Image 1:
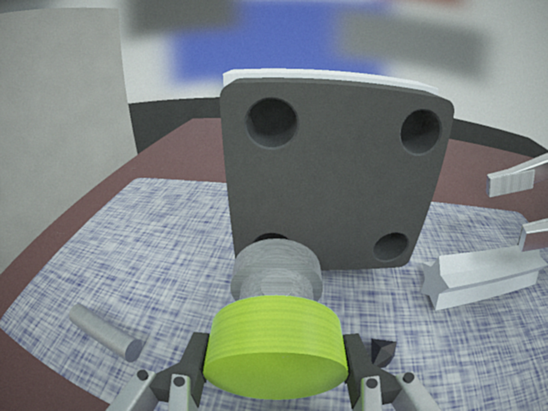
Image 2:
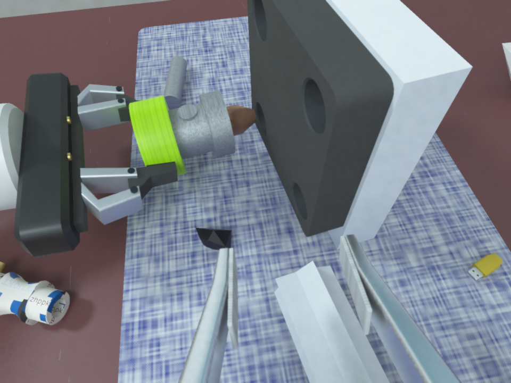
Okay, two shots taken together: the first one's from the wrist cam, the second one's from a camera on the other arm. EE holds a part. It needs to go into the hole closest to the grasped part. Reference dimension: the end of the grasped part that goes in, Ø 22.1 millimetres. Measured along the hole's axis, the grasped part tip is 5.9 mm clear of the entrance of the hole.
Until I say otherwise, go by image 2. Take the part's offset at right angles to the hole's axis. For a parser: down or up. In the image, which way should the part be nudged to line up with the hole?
down
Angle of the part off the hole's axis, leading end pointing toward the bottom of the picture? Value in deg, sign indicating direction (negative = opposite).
-0.6
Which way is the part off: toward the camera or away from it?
Toward the camera, 8.3 mm.
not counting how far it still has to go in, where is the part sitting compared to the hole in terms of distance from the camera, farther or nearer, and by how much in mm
nearer, 8.3 mm
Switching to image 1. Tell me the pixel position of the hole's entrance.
(272, 249)
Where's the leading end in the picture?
(276, 245)
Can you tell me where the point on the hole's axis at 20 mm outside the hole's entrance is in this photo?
(271, 271)
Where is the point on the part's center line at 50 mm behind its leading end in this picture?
(276, 314)
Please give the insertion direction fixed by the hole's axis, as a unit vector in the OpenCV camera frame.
[0.02, -0.54, 0.84]
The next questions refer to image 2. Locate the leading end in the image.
(254, 115)
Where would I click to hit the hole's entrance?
(260, 119)
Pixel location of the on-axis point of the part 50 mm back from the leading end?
(189, 131)
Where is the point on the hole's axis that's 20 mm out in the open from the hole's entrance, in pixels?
(236, 125)
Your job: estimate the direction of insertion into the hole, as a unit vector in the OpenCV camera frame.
[0.95, -0.26, 0.15]
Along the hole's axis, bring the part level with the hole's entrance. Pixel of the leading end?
(262, 113)
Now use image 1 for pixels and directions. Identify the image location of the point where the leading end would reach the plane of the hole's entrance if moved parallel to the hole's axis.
(277, 238)
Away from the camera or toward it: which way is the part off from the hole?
toward
